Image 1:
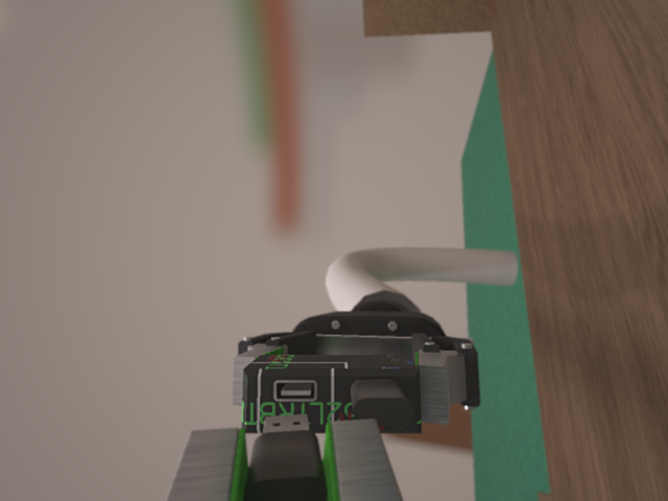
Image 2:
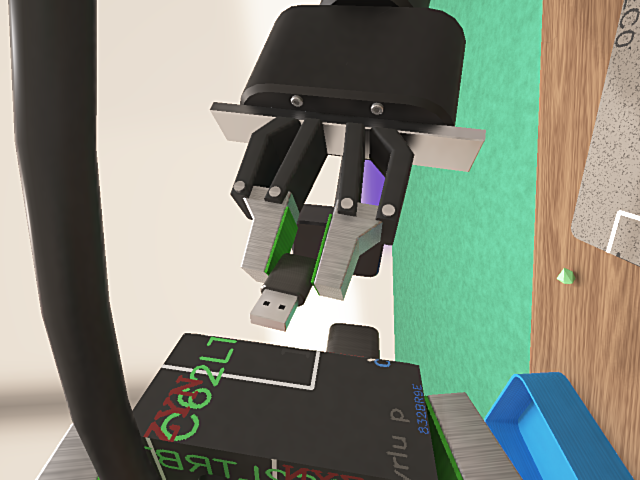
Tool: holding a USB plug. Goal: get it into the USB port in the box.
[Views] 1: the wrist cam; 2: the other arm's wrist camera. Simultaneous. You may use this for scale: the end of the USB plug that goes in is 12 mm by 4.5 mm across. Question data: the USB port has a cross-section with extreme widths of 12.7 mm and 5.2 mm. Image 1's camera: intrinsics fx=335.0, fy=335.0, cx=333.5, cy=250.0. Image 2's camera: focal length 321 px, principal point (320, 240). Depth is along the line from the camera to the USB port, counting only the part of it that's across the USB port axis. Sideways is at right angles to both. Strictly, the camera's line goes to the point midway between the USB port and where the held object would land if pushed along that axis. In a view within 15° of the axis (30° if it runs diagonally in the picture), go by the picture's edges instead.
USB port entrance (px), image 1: (295, 390)
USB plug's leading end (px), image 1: (286, 422)
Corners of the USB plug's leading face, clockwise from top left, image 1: (265, 416), (307, 413), (307, 429), (264, 432)
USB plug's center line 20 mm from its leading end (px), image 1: (286, 463)
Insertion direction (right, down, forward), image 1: [0.01, 0.12, 0.99]
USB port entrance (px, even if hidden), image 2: (257, 372)
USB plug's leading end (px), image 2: (267, 323)
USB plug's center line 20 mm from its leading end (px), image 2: (290, 281)
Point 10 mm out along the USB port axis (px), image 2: (266, 344)
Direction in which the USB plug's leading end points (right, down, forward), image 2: [-0.28, 0.53, -0.80]
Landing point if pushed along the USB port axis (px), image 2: (253, 359)
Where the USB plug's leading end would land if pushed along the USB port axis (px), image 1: (292, 406)
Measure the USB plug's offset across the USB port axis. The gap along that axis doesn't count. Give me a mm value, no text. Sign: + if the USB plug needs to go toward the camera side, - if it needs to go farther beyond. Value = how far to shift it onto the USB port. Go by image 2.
-5
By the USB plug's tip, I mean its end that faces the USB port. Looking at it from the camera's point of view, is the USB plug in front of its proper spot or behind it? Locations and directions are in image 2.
front
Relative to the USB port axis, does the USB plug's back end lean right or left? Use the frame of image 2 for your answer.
Right
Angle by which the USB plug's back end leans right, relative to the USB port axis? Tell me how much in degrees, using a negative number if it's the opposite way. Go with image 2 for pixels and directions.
7
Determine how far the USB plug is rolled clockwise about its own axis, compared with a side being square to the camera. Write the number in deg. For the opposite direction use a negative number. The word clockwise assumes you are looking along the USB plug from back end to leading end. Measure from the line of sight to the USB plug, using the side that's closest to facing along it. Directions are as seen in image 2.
22
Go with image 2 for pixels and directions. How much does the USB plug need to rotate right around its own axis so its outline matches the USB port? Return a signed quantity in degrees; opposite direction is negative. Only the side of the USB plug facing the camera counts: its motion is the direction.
0
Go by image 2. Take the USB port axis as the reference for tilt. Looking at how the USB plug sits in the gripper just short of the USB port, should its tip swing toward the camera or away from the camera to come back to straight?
Its tip should swing 6° toward the camera.
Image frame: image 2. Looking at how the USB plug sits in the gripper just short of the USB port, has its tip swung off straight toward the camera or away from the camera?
Its tip has swung 6° away from the camera.
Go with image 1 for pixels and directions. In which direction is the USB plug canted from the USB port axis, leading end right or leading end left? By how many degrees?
9 deg left
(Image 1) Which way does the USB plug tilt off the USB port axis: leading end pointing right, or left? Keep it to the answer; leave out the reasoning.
Left
